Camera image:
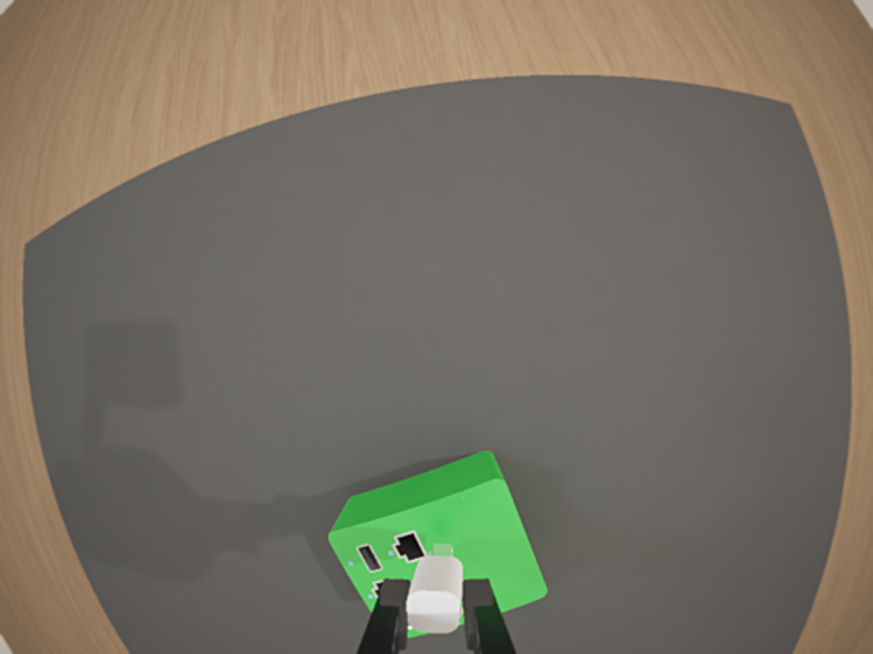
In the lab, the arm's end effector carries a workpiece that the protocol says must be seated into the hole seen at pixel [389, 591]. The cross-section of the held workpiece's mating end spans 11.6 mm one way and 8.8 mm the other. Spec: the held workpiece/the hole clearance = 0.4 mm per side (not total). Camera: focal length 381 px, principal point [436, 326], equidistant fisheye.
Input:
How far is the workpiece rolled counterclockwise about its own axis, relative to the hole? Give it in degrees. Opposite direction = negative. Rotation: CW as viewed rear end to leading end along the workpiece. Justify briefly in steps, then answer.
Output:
Across its leading end, its midline runs from [431, 557] to [455, 558]
Matched to the hole, that would run from [431, 561] to [454, 554]
So it's rolled about 22° clockwise
Final answer: -22
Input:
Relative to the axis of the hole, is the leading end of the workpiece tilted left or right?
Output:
right
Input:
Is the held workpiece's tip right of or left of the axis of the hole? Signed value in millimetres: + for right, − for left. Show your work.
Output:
Leading end at [443, 557], hole at [389, 591]
Gap along the axis ≈ 11.6 mm
Pushed straight in, it lands at [442, 542]
Its miss has a component of 48.3 px right
Scale that way ≈ 2.47 px/mm
Offset = 48.3 / 2.47 = 19.6 mm
Final answer: 19.6
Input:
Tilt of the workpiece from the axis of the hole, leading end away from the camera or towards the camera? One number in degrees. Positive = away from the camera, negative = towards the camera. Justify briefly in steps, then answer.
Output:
If it were straight, the workpiece would be seen about 34° from end-on
It's seen about 24° from end-on
Its rear end leans 34 - 24 = 10° towards the camera, so its leading end points away from the camera
Final answer: 10
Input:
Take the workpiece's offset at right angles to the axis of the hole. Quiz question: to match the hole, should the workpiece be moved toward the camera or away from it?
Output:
Away from it
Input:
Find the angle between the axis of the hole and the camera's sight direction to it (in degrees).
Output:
39
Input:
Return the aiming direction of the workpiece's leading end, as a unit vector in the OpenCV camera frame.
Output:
[0.08, 0.19, 0.98]
